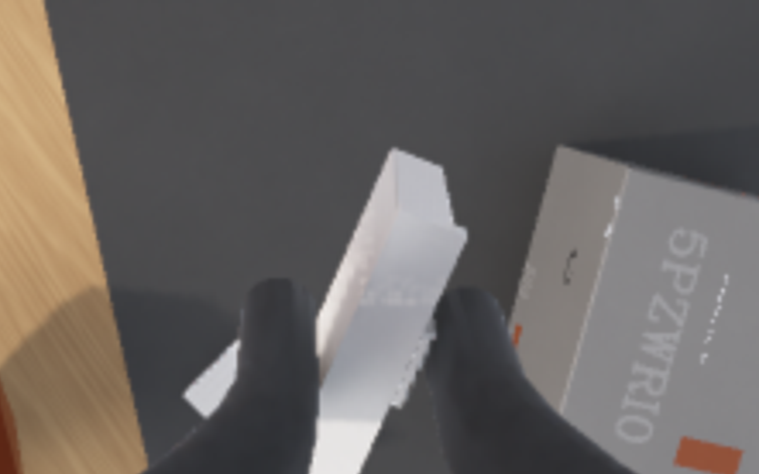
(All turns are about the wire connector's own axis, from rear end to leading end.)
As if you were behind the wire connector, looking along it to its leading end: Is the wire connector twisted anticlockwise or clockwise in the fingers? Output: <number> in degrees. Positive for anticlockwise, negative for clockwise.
-19
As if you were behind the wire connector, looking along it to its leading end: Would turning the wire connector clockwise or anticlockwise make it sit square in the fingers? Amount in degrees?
19° anticlockwise
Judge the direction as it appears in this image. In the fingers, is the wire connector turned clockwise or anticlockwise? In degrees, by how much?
19° clockwise
